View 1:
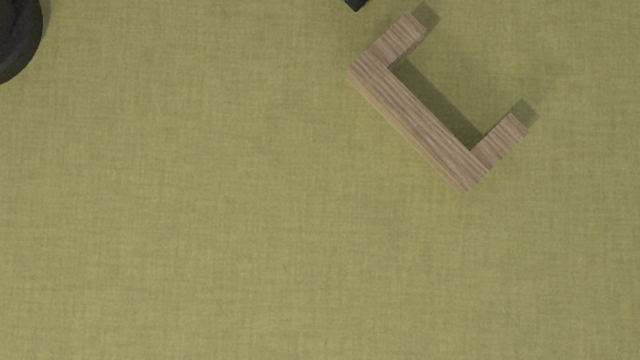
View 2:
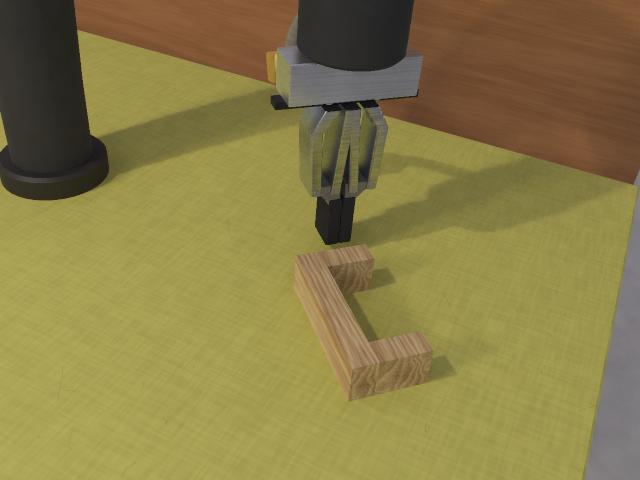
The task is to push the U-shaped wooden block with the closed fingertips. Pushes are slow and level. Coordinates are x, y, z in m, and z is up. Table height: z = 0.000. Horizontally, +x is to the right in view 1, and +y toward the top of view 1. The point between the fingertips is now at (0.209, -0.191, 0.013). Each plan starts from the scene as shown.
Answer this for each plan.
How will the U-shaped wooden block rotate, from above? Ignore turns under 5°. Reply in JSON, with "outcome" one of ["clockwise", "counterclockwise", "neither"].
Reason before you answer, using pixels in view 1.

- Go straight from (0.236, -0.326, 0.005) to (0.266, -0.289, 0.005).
Center of mass: (426, 112)
Path: (394, 191) to (439, 135)
Looking along the push, its line passes 0.016 m right of the center of mass.
Pushing on the right turns it counterclockwise.
Answer: {"outcome": "counterclockwise"}

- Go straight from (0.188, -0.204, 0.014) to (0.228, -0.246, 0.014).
Center of mass: (426, 112)
Path: (321, 6) to (382, 68)
The line of the push goes through the center of mass.
That leaves almost no lever to turn it.
Answer: {"outcome": "neither"}
